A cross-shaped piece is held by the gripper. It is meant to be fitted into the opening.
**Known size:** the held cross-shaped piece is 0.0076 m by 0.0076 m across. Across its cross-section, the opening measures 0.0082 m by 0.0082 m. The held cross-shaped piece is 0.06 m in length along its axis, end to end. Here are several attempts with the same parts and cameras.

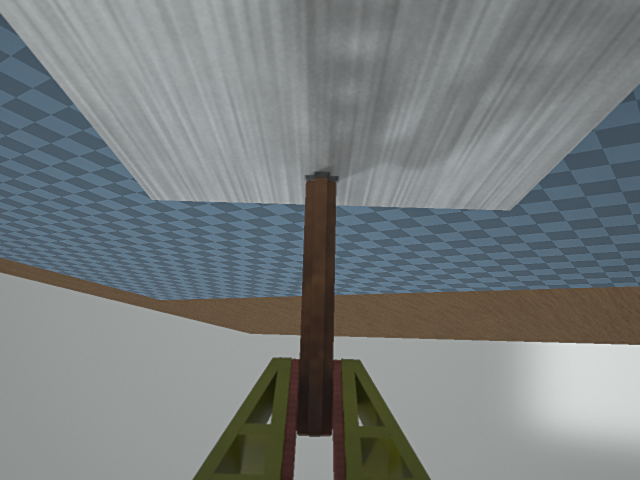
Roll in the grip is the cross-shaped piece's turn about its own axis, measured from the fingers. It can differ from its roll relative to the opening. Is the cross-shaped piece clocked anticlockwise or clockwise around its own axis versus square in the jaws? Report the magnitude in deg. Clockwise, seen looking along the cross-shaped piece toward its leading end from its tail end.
0°
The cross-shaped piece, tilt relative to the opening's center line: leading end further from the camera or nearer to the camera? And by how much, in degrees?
0°
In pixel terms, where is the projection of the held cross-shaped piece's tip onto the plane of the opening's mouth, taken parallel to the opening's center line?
(321, 178)

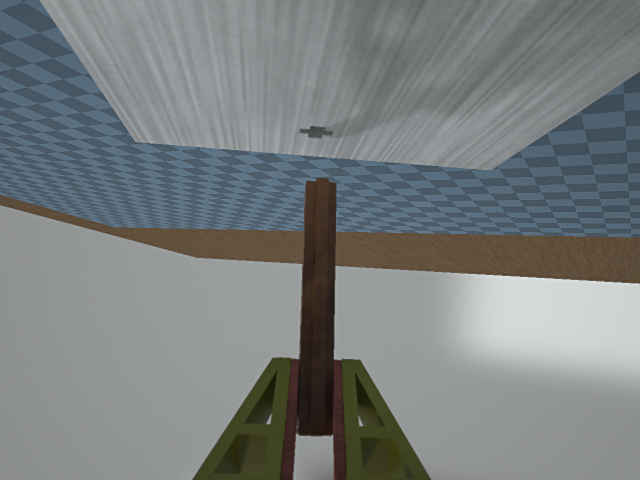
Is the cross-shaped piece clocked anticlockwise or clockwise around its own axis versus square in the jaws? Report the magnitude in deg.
clockwise, 8°
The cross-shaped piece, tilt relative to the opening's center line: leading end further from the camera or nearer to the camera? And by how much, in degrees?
further, 8°
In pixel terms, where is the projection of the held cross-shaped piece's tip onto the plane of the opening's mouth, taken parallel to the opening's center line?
(322, 136)

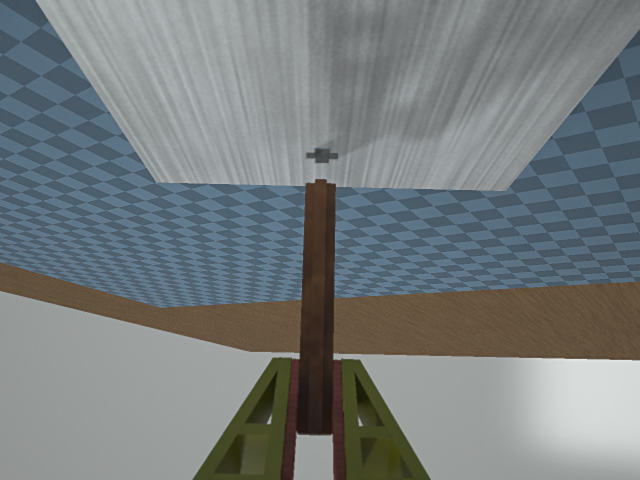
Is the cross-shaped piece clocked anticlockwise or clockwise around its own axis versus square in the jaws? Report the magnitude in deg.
0°
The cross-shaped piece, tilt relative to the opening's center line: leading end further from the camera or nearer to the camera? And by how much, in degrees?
0°
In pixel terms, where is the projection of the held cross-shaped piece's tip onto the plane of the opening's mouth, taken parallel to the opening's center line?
(321, 156)

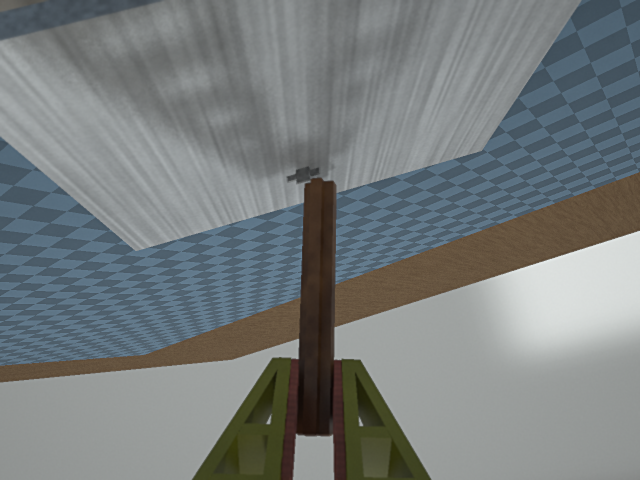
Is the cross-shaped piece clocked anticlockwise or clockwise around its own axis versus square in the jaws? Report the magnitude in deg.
anticlockwise, 17°
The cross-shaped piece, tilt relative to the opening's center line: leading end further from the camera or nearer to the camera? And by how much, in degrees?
further, 3°
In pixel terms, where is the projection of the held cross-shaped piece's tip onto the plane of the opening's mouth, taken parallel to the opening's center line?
(317, 174)

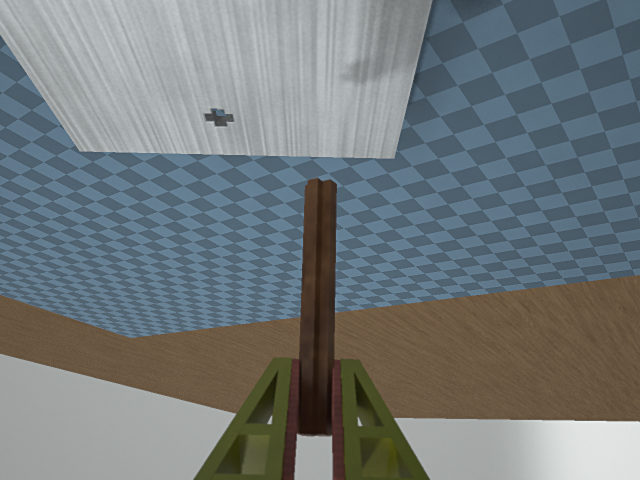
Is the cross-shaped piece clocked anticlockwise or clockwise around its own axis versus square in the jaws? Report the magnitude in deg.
anticlockwise, 32°
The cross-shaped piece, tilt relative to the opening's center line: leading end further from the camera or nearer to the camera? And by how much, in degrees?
nearer, 8°
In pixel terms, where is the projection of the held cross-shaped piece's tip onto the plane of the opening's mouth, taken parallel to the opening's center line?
(322, 95)

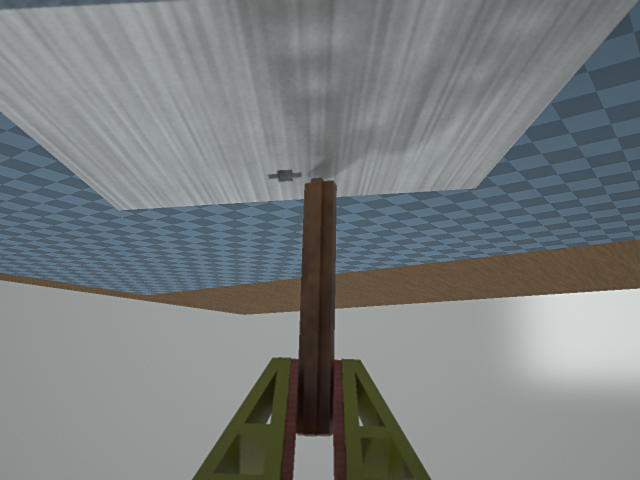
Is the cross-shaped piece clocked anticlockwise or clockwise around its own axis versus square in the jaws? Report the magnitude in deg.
anticlockwise, 18°
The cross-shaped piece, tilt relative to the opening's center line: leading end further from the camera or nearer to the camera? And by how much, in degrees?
further, 3°
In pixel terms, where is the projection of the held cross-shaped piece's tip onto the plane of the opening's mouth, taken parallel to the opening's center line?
(320, 174)

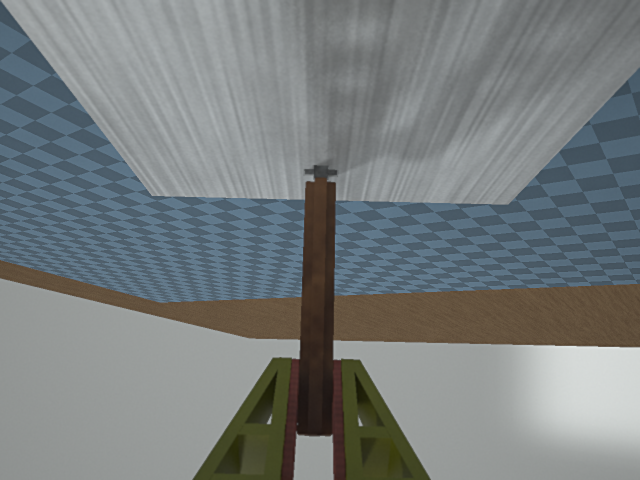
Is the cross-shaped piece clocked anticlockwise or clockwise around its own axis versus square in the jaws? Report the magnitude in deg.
0°
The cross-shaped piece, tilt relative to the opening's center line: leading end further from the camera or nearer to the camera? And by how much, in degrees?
0°
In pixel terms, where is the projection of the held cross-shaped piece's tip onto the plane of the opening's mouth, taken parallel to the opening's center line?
(320, 172)

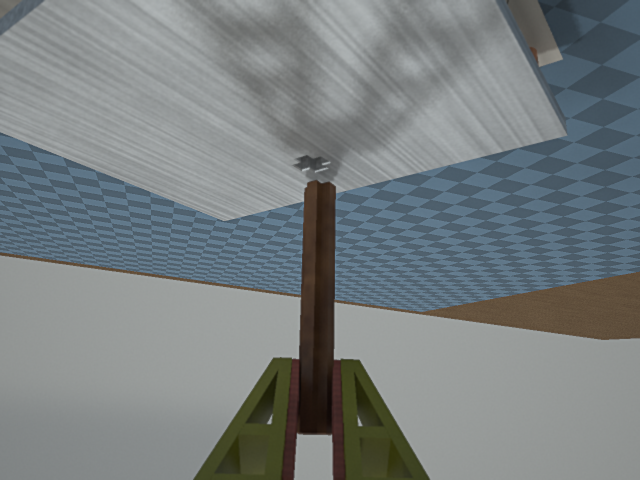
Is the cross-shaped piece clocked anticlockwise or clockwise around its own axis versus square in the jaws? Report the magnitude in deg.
anticlockwise, 32°
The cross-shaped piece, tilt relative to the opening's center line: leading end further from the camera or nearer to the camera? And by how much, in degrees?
further, 2°
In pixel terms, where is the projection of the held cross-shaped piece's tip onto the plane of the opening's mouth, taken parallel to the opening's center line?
(320, 178)
